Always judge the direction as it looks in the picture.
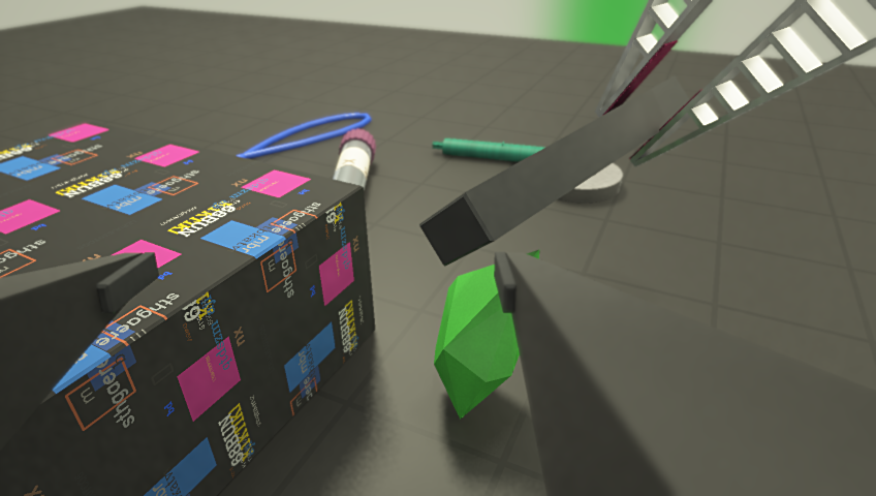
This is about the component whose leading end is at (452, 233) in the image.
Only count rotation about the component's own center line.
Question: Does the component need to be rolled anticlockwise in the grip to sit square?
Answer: Yes
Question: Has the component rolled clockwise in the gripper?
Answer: Yes
